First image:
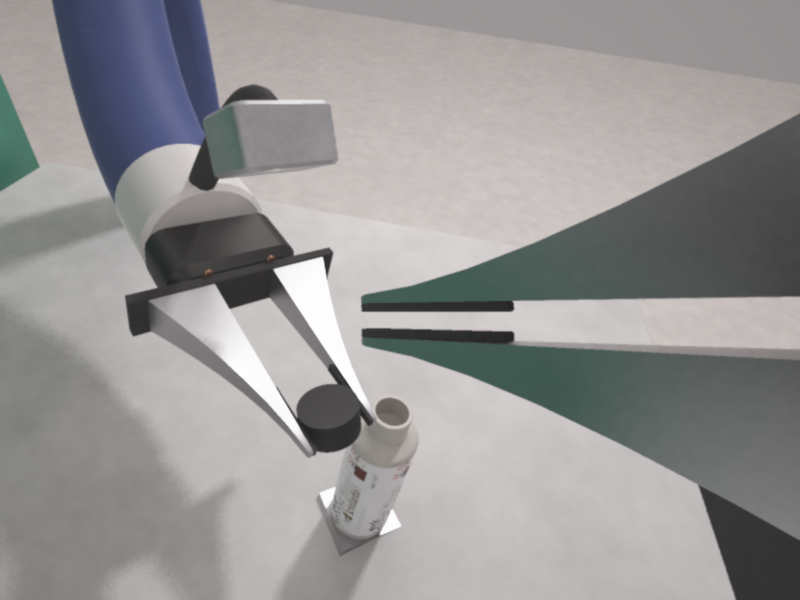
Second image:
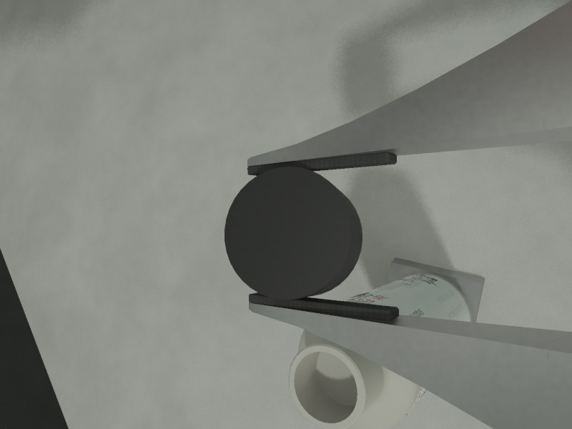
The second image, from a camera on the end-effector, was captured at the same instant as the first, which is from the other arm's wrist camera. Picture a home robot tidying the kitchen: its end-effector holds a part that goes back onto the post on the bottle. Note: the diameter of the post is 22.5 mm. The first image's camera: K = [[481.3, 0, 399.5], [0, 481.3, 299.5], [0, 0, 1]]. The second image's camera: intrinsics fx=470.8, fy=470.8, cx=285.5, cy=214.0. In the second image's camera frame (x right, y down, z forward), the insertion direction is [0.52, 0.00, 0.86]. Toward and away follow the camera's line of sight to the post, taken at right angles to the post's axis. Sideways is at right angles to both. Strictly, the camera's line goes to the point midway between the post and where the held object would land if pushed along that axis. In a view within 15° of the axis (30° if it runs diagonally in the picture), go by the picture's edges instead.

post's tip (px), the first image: (392, 411)
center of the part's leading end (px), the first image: (331, 428)
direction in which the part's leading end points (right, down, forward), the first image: [0.02, 0.84, 0.54]
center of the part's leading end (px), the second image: (304, 237)
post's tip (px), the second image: (324, 387)
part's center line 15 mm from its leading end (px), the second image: (285, 232)
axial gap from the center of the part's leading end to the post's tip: 12 mm
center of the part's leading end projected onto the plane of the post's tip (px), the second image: (325, 235)
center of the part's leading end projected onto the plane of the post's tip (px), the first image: (328, 443)
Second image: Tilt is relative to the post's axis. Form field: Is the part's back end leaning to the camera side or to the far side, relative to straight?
The back end leans 14.8° to the camera side.
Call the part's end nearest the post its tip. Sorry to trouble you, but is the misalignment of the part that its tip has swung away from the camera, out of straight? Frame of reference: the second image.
Yes
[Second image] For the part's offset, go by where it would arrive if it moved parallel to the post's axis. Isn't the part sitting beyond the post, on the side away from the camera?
No
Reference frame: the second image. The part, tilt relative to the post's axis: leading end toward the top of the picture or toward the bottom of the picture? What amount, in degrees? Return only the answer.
down, 0.8 degrees
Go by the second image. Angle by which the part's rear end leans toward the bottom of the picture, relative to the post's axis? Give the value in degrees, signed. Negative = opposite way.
-0.8
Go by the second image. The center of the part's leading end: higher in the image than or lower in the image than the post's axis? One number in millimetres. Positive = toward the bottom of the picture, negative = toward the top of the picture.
-36
